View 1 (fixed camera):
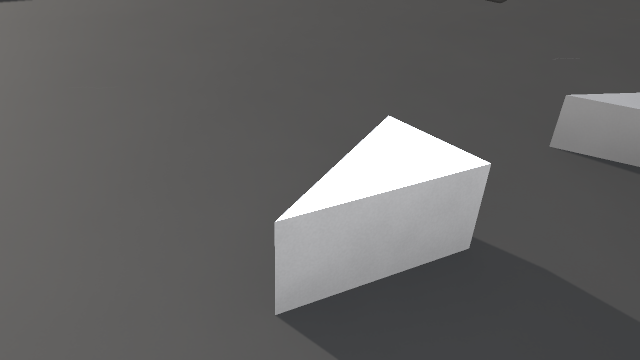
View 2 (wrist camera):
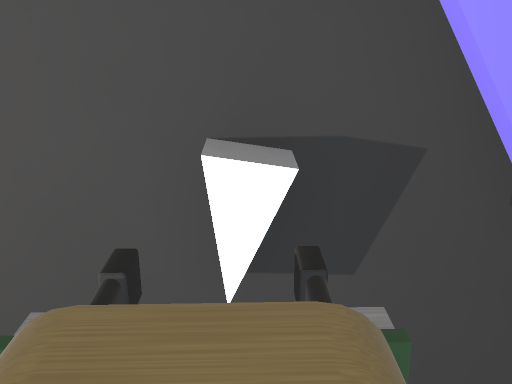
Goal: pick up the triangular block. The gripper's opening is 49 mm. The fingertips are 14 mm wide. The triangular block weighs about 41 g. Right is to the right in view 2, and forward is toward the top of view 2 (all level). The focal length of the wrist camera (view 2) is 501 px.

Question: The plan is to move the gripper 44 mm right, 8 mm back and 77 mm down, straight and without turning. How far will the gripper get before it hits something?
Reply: About 61 mm

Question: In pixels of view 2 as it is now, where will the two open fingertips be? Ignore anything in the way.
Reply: [268, 211] and [372, 210]

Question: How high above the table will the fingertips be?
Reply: 9 mm
